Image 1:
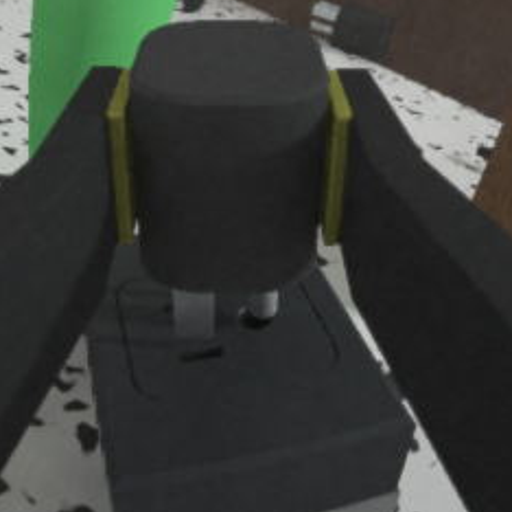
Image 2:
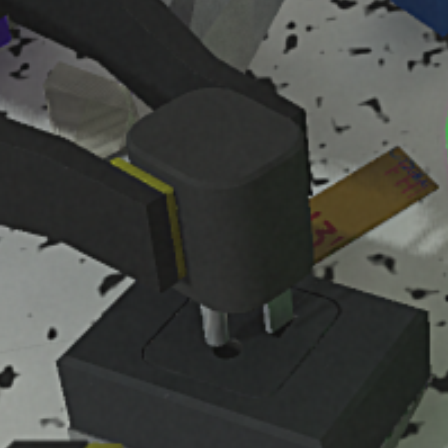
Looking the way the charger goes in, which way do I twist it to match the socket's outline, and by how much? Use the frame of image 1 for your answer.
Counterclockwise, 15°
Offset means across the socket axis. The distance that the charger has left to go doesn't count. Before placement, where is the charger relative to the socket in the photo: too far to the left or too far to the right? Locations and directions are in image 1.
It's too far to the right.
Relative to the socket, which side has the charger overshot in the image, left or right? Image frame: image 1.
Right
